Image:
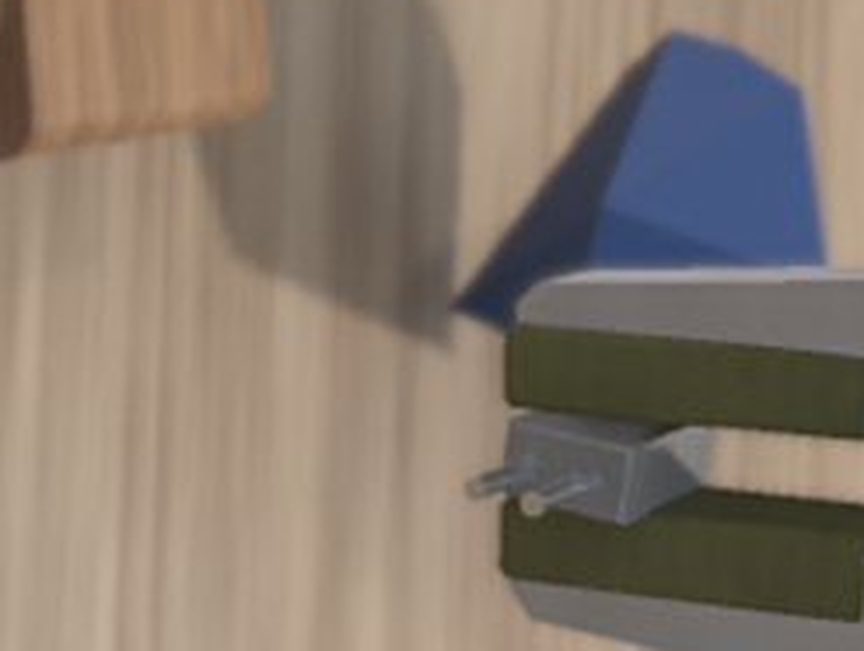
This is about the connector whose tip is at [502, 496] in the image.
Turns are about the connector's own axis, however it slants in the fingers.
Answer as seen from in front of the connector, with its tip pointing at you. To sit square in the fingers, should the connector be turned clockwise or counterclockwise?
counterclockwise
